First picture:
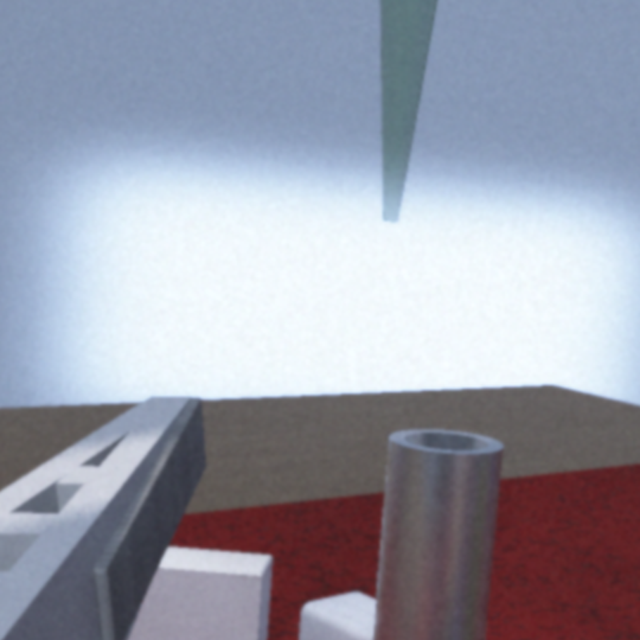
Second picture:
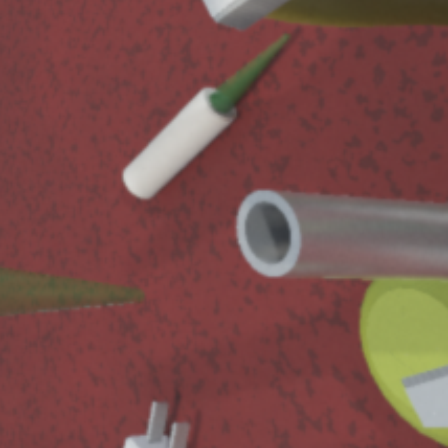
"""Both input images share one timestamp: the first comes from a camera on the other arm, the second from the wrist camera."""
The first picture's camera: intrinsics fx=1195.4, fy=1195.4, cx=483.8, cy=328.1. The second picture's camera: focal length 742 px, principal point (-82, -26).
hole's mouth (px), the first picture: (446, 441)
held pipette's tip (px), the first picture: (390, 221)
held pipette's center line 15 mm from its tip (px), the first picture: (400, 100)
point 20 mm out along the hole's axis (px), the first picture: (460, 281)
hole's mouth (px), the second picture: (267, 232)
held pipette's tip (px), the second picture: (140, 295)
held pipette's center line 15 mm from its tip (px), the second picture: (59, 293)
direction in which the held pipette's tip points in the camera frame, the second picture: [0.93, 0.17, 0.33]
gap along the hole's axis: 26.4 mm
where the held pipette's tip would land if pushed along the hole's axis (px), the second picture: (271, 297)
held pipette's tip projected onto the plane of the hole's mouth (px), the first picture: (373, 427)
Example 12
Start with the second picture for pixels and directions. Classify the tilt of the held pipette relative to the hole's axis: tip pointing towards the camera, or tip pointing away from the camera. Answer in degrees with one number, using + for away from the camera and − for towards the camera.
1
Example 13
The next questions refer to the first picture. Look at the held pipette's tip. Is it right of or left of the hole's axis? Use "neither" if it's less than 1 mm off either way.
left
